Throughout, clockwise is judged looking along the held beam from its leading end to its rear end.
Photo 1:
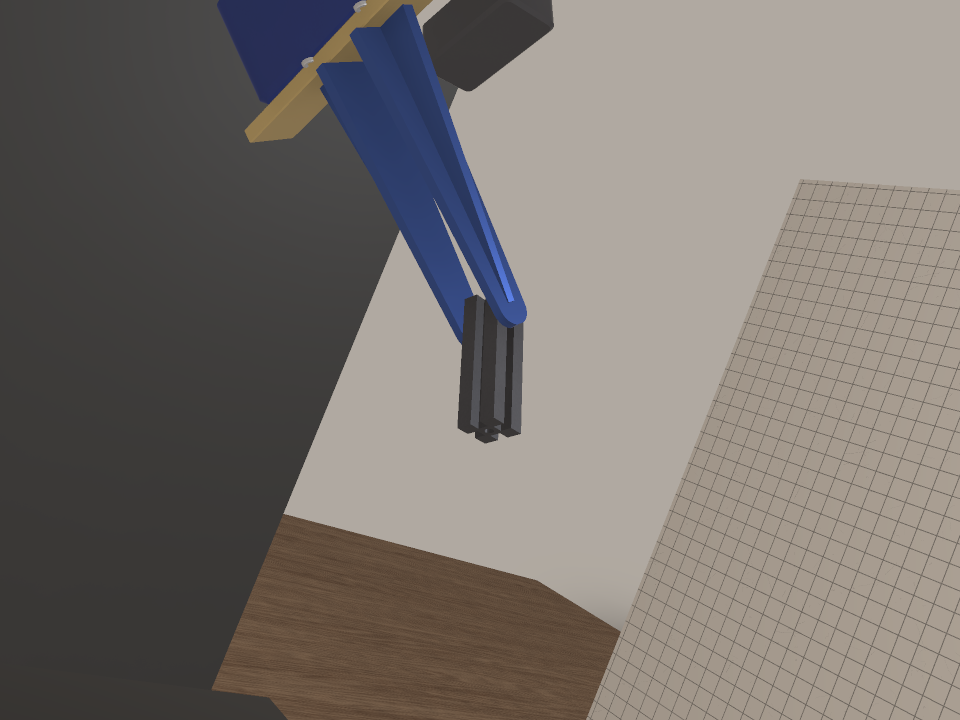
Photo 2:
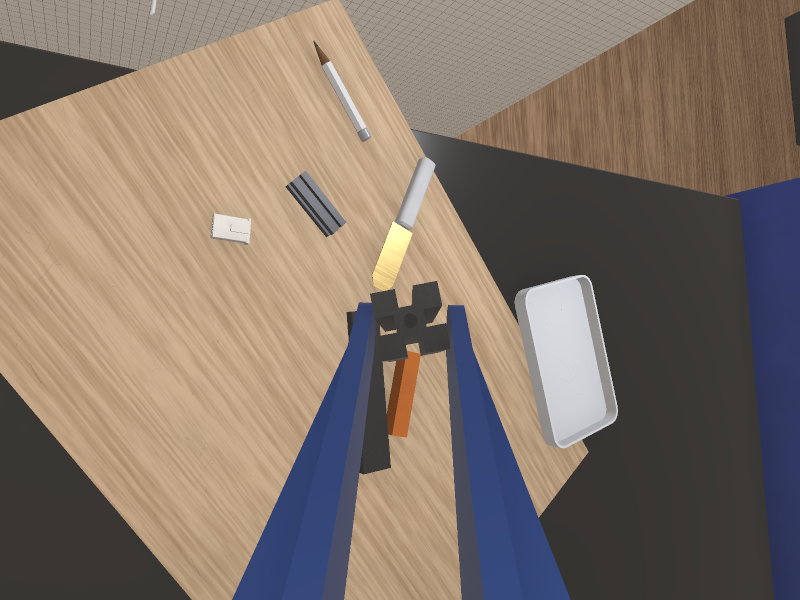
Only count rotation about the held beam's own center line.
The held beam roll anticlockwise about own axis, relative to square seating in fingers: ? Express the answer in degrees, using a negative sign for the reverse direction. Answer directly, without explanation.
-13
